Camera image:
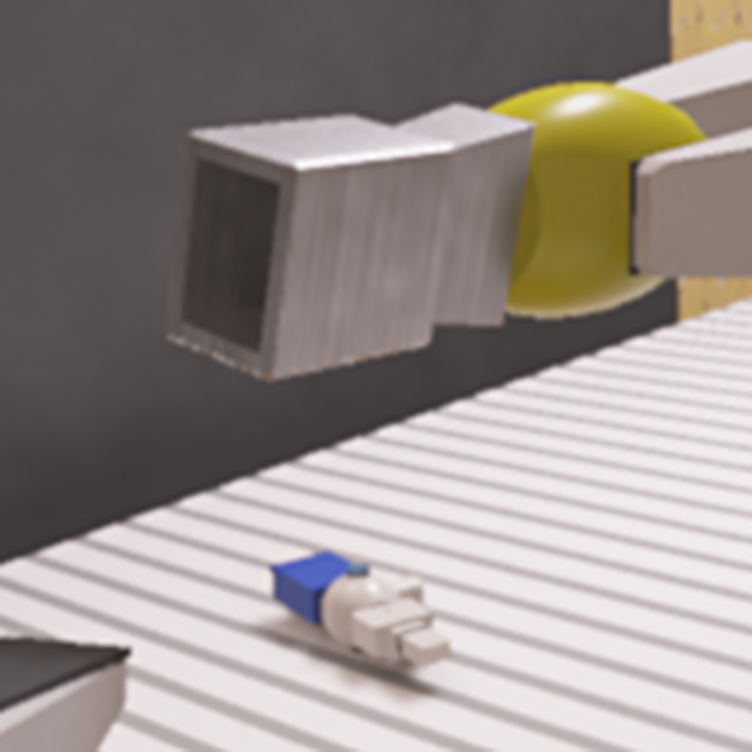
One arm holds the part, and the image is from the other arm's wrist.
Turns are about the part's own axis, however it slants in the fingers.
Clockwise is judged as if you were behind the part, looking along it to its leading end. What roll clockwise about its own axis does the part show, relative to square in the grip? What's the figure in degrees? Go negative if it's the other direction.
-11.3
